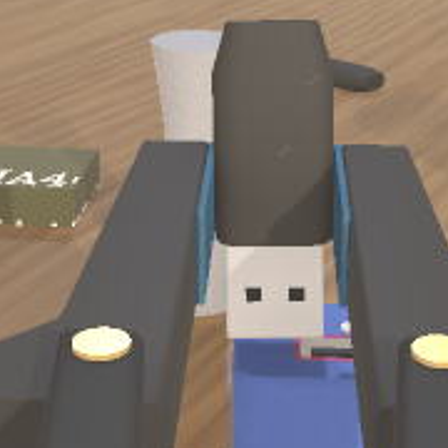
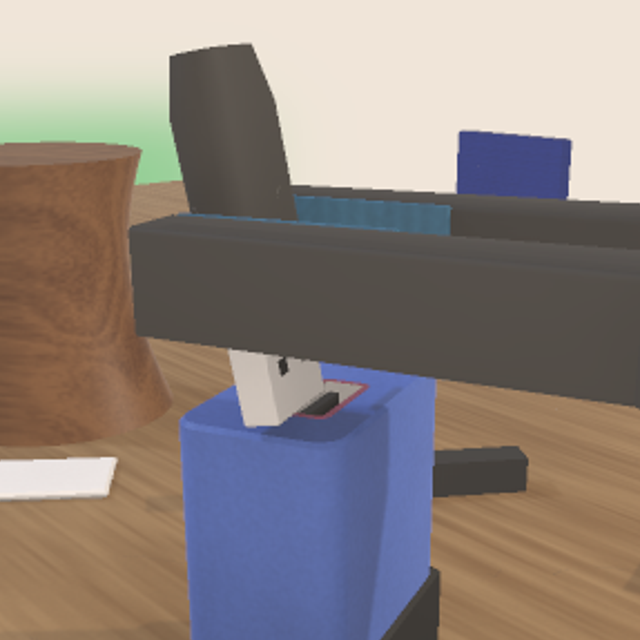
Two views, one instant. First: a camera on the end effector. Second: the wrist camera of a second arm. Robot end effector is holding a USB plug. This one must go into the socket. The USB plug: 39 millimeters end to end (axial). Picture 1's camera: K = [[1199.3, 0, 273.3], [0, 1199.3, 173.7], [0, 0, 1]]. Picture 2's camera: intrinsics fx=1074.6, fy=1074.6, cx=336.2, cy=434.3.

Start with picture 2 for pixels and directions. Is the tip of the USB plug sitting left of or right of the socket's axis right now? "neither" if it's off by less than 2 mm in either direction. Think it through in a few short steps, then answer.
Lower end at (286, 408), socket at (324, 398)
Gap along the axis ≈ 1.6 mm
Pushed straight in, it lands at (286, 421)
Its miss has a component of 38.5 px left
Scale that way ≈ 8.52 px/mm
Offset = 38.5 / 8.52 = 4.5 mm
Final answer: left
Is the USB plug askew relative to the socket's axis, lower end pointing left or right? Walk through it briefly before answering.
Lower end at (286, 408)
30 mm back along its center line: (230, 138)
If it were straight, that would be at (281, 134)
The difference has a component of 51.7 px left
At about 9.62 px/mm, that's 51.7 / 9.62 = 5.4 mm
Its top leans asin(5.4 / 30) = 10° that way, so its lower end points right
Final answer: right
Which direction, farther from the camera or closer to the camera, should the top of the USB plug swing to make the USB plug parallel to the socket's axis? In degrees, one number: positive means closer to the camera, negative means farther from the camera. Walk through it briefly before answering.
If it were straight, the USB plug would be seen about 71° from end-on
It's seen about 74° from end-on
Its top leans 74 - 71 = 3° farther from the camera, so its lower end points closer to the camera
Final answer: 3
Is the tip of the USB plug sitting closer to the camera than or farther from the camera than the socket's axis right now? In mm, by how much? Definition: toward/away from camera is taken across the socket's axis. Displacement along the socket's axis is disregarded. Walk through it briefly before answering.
Picture 2: lower end at (286, 408), socket at (324, 398)
Picture 1: lower end at (275, 333), socket at (350, 348)
Let g be the gap along the axis, d the offset away from picture 2's camera, and s the offset to the right in picture 2
s ≈ -4.5 mm
In picture 2 it looks -1.2 mm out along the axis: 0.95 g + 0.32 d + 0.01 s = -1.2
In picture 1 it looks -9.4 mm across the axis (right is positive): 0.87 d + 0.5 s = -9.4
Solving: g = 1.6 mm, d = -8.2 mm
Final answer: closer, 8.2 mm
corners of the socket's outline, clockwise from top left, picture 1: (300, 337), (398, 340), (402, 359), (300, 357)
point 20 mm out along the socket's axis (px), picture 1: (357, 200)
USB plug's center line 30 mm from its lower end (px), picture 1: (273, 95)
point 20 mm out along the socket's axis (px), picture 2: (323, 232)
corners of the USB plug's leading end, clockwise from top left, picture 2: (243, 427), (292, 392), (325, 390), (279, 426)
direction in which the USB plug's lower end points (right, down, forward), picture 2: [0.18, 0.93, 0.30]
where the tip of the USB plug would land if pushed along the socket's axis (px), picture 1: (275, 345)
